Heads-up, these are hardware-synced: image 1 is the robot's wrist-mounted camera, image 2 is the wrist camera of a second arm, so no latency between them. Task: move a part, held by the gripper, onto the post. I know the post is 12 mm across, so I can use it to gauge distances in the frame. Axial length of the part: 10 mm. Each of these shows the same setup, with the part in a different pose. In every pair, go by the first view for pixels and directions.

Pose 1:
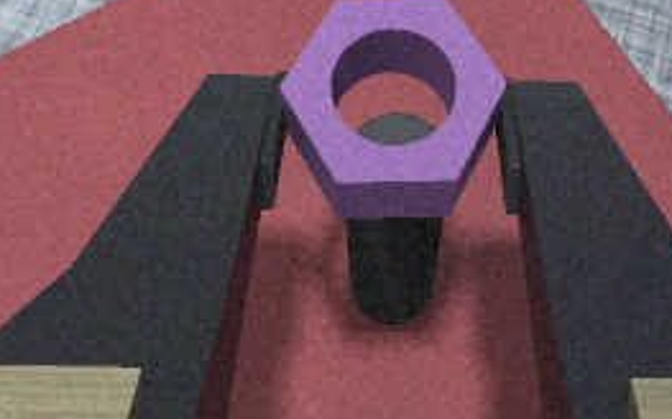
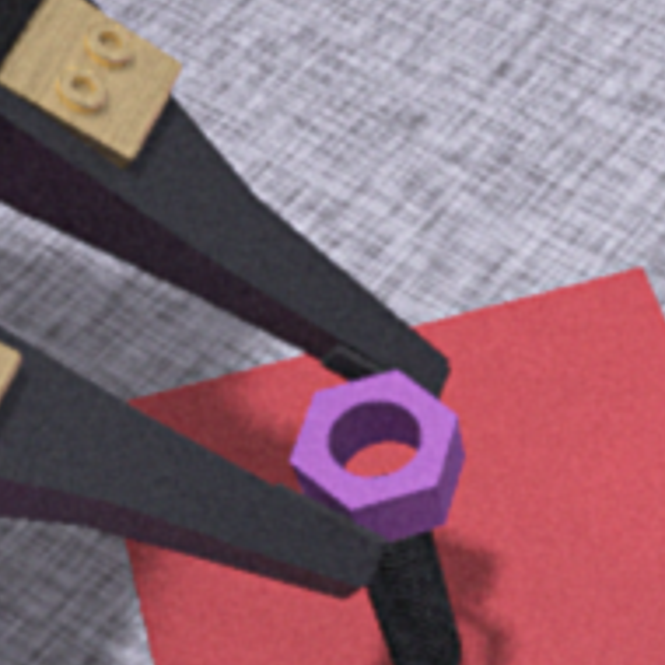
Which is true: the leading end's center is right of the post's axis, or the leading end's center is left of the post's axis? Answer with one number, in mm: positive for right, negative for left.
-0.9
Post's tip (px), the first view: (397, 162)

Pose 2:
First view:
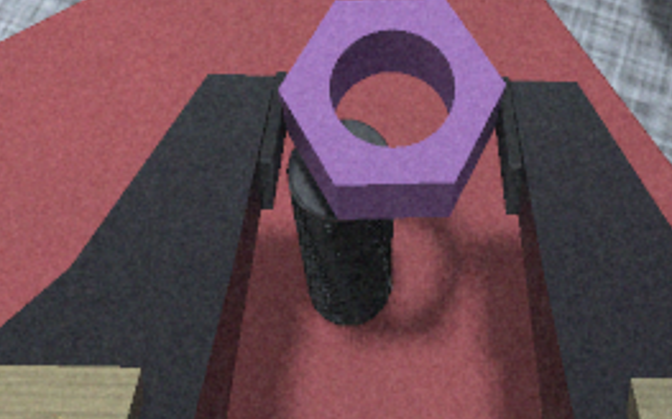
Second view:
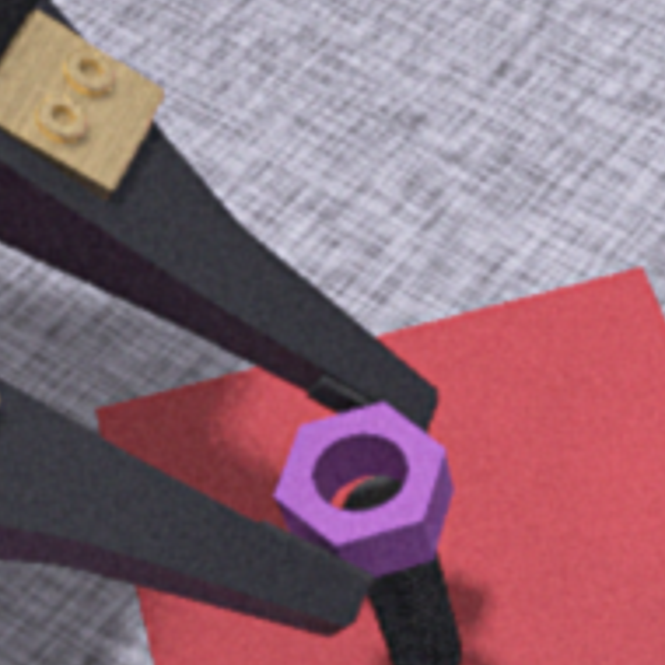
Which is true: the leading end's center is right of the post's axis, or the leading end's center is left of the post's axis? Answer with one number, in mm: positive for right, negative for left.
+5.4
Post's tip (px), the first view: (341, 167)

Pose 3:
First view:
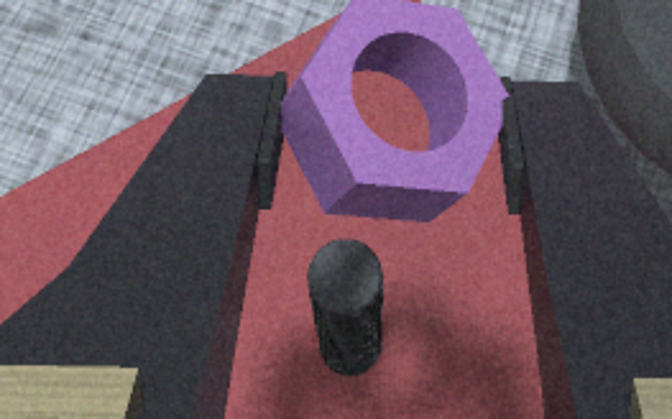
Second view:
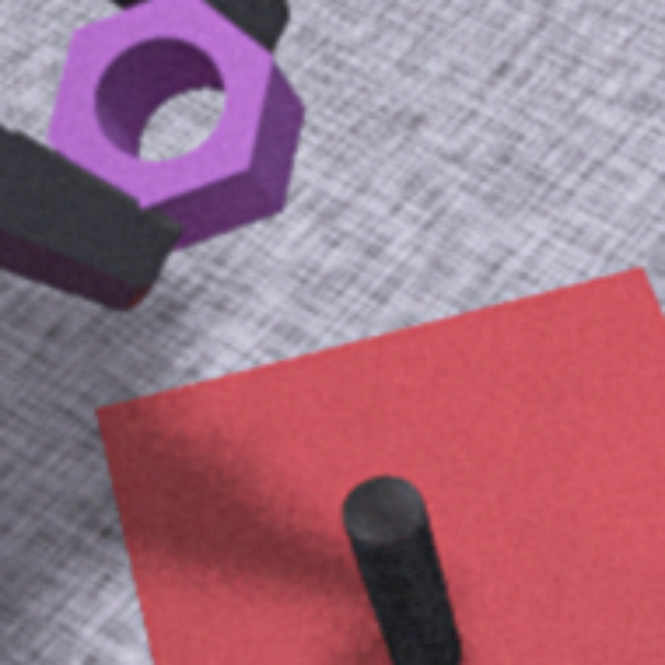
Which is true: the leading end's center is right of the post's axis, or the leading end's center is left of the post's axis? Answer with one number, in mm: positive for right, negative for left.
+4.9
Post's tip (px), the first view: (345, 274)

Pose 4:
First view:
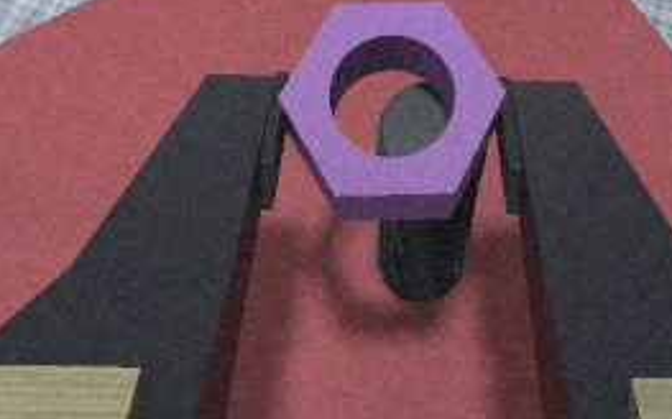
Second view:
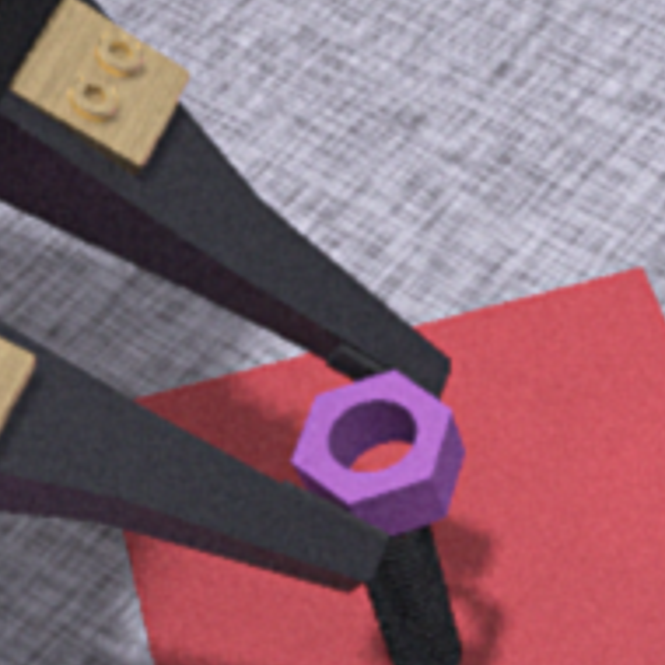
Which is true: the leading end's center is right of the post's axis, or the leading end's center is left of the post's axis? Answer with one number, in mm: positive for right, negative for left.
-4.4
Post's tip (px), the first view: (433, 130)

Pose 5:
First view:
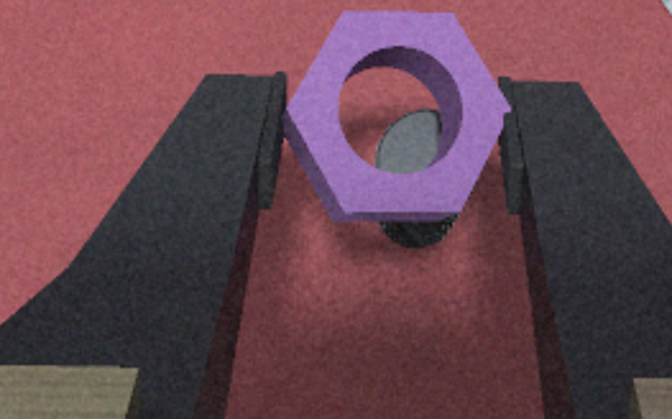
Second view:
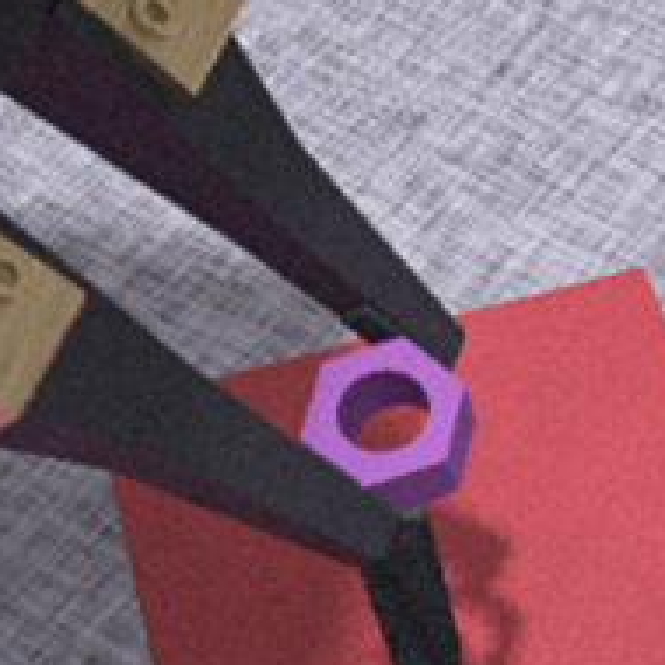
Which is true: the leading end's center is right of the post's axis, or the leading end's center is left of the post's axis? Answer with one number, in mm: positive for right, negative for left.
-4.9
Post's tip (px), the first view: (428, 161)

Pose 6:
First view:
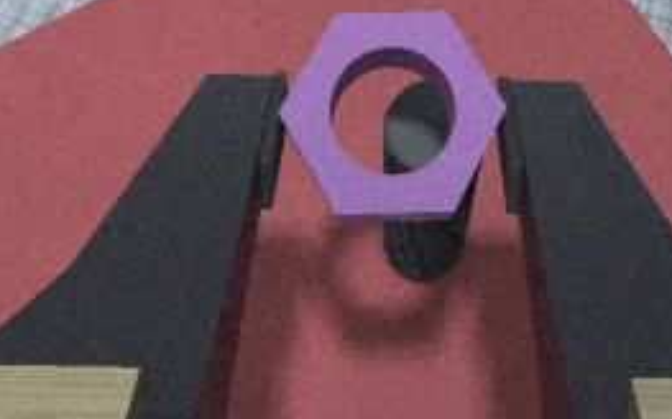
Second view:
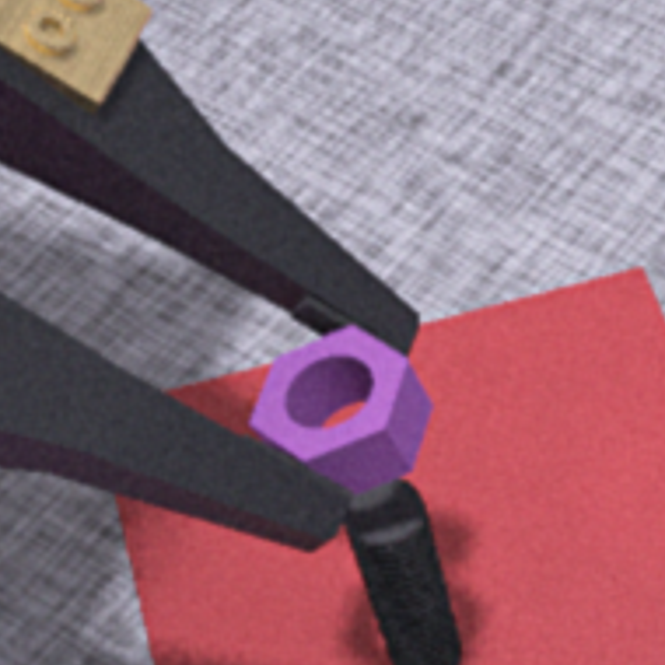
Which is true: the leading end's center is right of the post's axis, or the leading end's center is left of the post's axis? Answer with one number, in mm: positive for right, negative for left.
-4.8
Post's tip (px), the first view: (435, 125)
